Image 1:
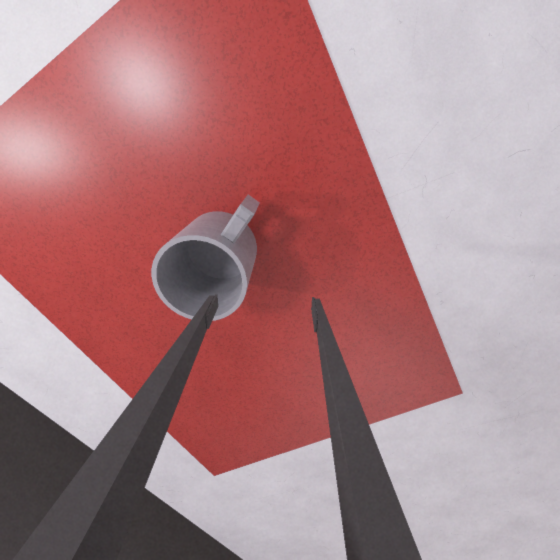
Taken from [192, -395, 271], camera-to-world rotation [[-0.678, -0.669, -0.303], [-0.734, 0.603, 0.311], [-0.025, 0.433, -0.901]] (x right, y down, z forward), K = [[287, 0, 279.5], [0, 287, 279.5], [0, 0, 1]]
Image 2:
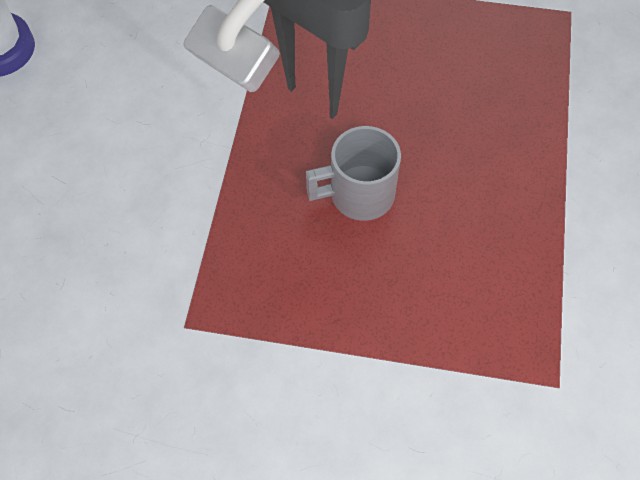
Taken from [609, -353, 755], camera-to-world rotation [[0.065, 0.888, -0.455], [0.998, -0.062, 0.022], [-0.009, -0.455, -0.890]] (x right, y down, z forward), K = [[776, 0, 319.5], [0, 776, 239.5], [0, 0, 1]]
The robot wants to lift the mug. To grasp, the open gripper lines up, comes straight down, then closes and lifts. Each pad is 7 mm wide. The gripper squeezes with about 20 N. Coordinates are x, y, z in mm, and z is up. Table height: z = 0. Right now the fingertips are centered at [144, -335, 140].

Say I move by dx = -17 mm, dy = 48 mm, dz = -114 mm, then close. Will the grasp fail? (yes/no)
no
